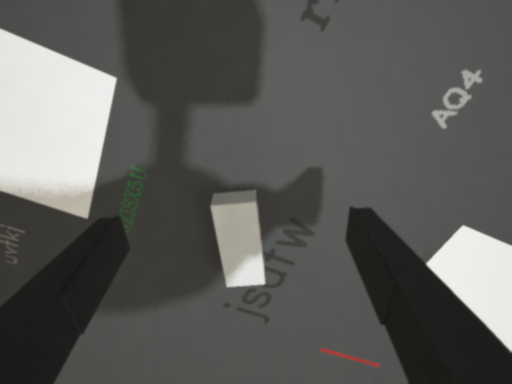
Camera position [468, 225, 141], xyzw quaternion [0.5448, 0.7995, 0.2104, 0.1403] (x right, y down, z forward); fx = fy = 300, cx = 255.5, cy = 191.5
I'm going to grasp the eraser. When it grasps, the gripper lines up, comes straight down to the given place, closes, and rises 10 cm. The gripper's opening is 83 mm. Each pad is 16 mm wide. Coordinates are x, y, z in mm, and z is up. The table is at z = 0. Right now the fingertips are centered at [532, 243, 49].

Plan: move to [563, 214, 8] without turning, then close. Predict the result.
A finger hits the eraser on the way in.

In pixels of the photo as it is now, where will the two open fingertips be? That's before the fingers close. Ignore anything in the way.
[89, 211] and [247, 205]

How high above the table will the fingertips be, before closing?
8 mm
